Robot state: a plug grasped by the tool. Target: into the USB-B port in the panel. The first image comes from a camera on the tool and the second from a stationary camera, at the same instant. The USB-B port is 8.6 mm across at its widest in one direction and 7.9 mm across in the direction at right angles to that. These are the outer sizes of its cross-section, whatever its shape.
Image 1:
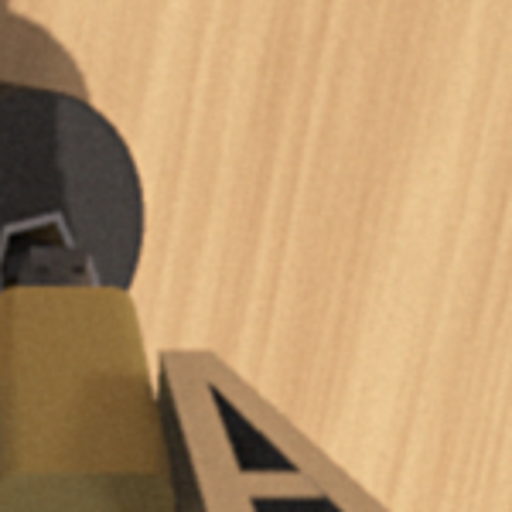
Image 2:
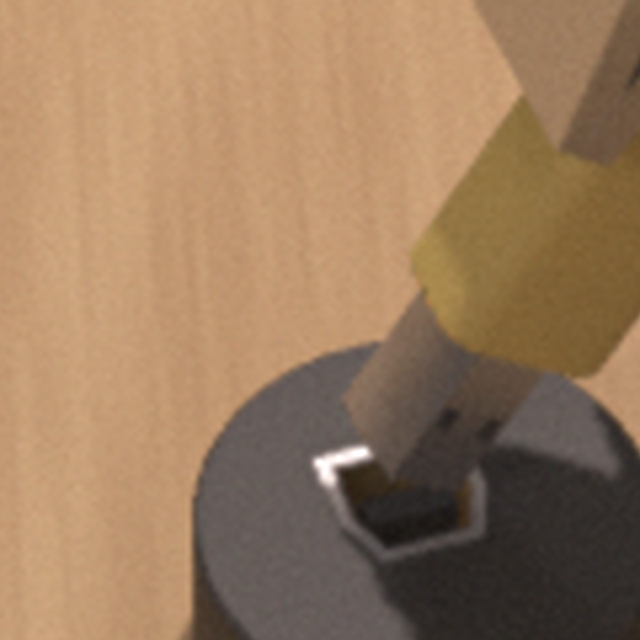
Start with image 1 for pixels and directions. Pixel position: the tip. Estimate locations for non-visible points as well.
(57, 280)

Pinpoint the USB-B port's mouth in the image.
(34, 263)

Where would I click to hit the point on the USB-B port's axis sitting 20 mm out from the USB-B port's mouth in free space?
(158, 311)

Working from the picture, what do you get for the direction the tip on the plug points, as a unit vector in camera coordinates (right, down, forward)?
[0.00, -0.46, 0.89]

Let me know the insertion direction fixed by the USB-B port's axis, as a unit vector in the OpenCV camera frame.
[-0.55, -0.27, 0.79]

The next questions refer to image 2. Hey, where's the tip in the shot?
(404, 449)

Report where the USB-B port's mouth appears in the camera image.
(409, 495)

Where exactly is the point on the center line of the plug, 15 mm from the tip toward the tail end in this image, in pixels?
(524, 285)

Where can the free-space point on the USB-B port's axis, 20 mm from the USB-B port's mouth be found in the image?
(421, 304)

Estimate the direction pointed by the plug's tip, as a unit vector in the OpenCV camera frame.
[-0.52, 0.73, 0.44]

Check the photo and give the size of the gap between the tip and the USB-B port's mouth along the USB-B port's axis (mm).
3.8 mm

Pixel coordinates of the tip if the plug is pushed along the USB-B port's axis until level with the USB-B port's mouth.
(402, 484)

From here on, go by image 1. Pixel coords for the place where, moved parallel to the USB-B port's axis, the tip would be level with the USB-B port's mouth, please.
(36, 271)

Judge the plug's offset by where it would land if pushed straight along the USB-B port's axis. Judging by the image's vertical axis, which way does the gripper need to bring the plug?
Up

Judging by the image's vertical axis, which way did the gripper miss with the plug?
Down

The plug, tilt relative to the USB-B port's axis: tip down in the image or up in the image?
Up

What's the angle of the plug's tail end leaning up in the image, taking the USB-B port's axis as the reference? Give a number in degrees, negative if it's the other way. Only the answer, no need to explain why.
-22

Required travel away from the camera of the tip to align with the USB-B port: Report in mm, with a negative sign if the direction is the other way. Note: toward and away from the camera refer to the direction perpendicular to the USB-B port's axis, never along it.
-0.6

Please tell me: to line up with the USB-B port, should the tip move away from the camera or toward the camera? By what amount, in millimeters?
Toward, 0.6 mm

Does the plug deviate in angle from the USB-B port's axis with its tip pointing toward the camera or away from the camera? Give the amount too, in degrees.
Away, 27°

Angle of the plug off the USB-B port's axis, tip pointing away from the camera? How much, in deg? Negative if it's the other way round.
27

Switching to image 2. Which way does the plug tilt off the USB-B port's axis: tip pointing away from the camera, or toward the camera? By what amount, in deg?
Toward, 20°

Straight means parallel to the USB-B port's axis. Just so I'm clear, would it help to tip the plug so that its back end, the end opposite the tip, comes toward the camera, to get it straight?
Yes

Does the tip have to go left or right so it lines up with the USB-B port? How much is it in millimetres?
Right, 0.5 mm
